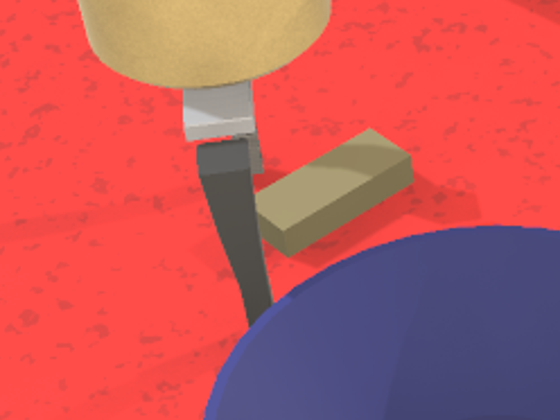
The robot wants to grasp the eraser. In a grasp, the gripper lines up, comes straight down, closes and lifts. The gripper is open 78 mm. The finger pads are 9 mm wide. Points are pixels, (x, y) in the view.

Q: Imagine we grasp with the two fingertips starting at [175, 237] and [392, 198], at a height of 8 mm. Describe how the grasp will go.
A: It slips out as the fingers close.
